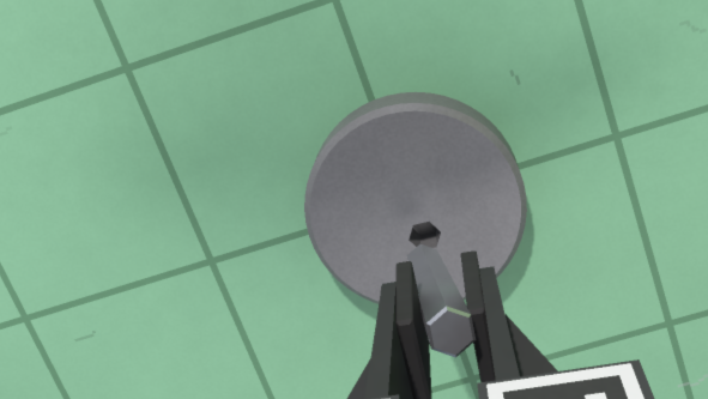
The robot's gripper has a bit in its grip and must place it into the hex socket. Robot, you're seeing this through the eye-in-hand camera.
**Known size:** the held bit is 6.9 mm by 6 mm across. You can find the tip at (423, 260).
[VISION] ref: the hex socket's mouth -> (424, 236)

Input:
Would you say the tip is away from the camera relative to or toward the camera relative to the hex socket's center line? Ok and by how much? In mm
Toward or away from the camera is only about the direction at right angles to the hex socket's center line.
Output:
toward, 3.3 mm
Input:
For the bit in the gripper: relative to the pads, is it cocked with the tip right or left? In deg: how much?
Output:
left, 7 degrees
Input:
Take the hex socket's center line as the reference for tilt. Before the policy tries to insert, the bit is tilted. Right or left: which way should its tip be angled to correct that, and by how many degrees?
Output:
Right, 4 degrees
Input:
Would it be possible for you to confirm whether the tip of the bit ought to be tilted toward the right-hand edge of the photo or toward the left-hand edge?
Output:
It ought to be tilted toward the right-hand edge.
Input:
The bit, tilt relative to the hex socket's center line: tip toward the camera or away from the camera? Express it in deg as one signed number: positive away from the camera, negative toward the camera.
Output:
16
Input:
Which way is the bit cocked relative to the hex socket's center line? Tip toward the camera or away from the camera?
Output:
away
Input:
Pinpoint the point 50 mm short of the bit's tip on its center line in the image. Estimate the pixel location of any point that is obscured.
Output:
(449, 327)
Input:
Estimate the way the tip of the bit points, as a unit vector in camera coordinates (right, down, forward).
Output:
[-0.04, 0.00, 1.00]
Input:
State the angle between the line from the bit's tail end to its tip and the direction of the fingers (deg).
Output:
24 degrees
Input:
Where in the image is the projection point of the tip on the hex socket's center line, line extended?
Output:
(425, 276)
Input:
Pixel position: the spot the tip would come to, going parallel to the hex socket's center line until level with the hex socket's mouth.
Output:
(423, 222)
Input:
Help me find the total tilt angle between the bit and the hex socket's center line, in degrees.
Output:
16 degrees
